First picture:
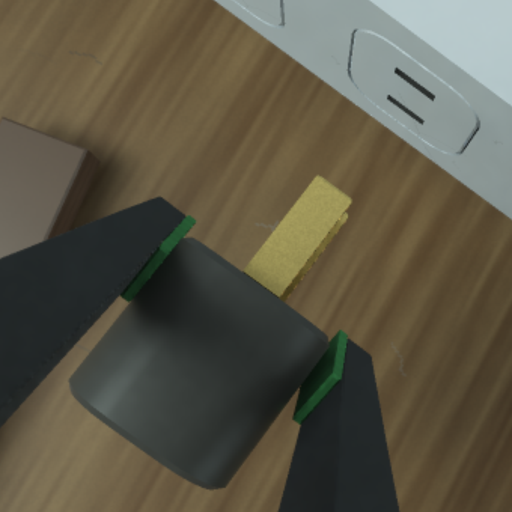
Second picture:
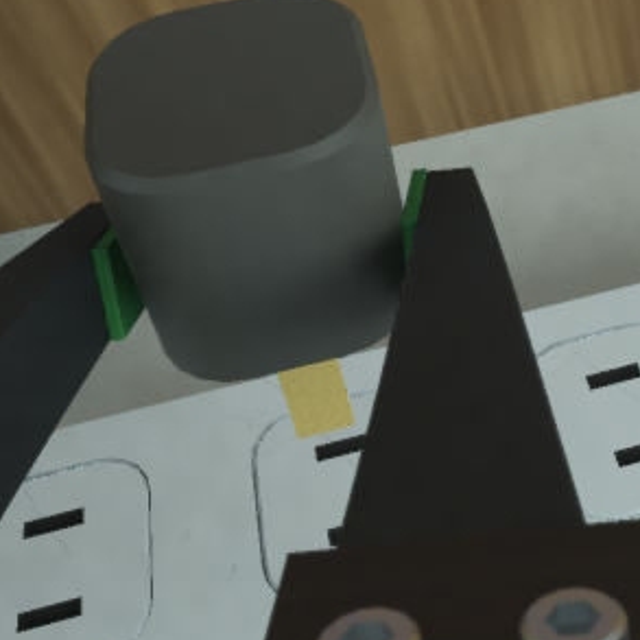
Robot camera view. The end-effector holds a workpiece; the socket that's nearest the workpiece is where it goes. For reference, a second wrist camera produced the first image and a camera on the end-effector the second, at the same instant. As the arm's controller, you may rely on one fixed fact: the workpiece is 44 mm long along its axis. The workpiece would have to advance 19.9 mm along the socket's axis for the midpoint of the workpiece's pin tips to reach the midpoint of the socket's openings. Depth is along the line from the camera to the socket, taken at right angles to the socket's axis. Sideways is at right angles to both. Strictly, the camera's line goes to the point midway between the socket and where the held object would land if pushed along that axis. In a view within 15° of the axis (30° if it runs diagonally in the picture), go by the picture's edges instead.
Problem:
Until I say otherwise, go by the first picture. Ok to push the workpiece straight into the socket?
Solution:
Yes. It's lined up and straight, so slide it straight in.
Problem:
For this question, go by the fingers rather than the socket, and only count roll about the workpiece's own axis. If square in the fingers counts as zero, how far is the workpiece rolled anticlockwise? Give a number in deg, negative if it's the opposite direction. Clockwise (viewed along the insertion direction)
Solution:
11.1
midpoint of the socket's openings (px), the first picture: (409, 97)
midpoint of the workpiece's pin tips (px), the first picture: (334, 196)
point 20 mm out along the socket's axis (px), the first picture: (334, 196)
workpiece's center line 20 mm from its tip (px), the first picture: (254, 301)
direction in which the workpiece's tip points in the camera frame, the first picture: [0.58, -0.80, 0.19]
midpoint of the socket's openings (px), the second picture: (350, 487)
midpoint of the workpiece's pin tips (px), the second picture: (320, 385)
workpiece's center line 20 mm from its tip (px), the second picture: (283, 261)
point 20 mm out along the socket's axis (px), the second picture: (319, 385)
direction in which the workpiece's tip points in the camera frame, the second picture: [0.07, 0.76, 0.65]
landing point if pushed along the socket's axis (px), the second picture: (350, 487)
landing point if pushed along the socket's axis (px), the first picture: (409, 97)
